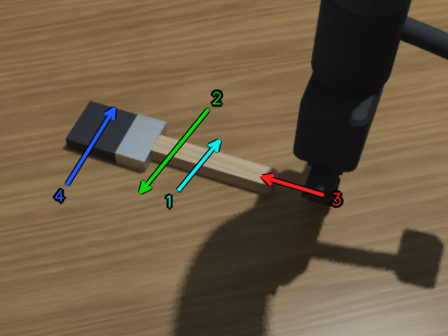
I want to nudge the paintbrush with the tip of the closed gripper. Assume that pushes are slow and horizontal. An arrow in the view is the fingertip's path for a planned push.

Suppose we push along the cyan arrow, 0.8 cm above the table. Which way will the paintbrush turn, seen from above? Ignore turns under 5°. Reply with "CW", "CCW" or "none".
CCW
